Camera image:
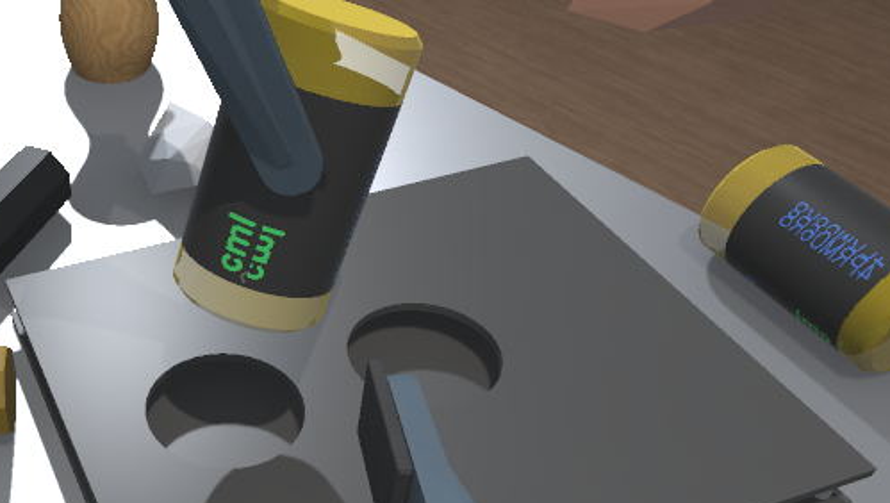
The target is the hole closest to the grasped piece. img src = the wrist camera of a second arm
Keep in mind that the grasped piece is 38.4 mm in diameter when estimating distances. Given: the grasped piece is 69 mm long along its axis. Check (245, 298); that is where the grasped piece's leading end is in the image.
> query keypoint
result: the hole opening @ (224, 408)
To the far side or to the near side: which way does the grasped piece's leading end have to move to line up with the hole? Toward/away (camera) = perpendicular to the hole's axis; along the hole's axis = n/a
Near side

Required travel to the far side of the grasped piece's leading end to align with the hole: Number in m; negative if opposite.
-0.0036

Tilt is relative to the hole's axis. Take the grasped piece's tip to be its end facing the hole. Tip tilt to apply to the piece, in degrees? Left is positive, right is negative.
-14°

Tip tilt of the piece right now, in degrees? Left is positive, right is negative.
+14°

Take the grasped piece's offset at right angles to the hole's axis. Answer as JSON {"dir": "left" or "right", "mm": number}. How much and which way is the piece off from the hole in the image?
{"dir": "right", "mm": 4.0}

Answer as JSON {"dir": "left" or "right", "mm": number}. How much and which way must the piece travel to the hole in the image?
{"dir": "left", "mm": 4.0}

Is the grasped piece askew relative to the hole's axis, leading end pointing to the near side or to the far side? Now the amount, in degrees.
Near side, 16 degrees

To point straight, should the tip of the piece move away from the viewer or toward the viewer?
away

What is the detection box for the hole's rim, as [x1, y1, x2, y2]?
[145, 353, 305, 468]

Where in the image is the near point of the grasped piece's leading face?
(249, 328)

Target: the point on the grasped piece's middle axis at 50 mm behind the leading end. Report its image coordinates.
(311, 99)

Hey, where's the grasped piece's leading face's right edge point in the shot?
(312, 316)

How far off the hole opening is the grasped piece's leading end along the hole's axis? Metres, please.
0.0359 m

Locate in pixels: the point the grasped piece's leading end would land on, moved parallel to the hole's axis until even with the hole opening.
(240, 399)

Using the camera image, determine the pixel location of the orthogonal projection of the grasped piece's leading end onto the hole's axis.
(229, 306)
